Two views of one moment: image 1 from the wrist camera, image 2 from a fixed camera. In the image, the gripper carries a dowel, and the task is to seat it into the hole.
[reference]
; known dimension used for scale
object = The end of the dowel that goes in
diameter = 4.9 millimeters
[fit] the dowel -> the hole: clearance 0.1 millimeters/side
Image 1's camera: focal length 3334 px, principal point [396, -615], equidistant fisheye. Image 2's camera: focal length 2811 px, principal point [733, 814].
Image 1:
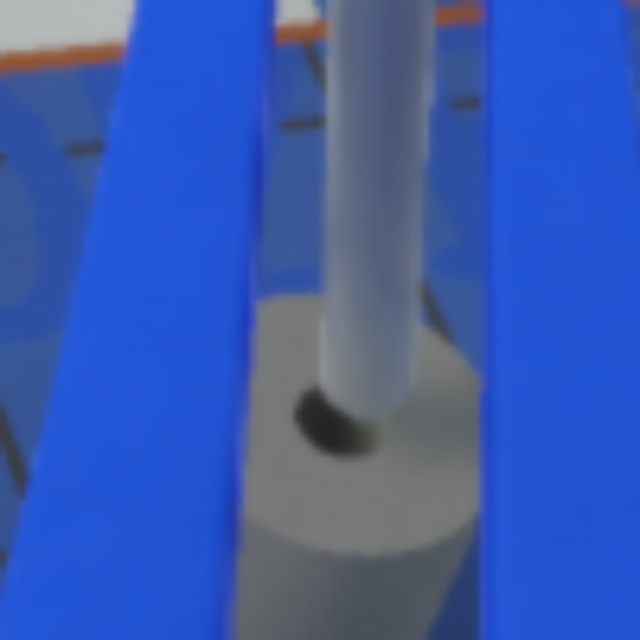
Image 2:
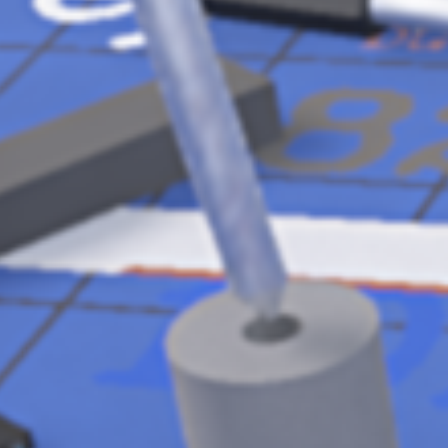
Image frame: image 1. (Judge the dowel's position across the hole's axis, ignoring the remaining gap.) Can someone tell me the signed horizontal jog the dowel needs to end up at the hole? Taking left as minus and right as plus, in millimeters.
-1 mm
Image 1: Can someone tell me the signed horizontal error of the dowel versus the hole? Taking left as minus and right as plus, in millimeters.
+1 mm
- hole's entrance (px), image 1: [342, 420]
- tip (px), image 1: [366, 414]
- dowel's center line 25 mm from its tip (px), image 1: [379, 88]
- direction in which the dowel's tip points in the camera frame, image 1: [-0.03, 0.83, 0.56]
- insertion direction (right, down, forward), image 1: [-0.24, 0.80, 0.55]
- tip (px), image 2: [270, 316]
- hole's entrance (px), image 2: [272, 328]
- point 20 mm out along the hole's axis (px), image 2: [230, 101]
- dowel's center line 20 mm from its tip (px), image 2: [191, 80]
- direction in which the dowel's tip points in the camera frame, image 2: [0.23, 0.83, 0.50]
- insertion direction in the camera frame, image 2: [0.06, 0.78, 0.62]
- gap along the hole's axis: 2 mm
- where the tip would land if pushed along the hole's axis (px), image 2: [274, 335]
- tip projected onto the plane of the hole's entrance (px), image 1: [358, 434]
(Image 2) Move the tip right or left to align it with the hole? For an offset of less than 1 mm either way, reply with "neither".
neither
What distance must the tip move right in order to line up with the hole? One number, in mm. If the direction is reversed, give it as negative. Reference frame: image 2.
0
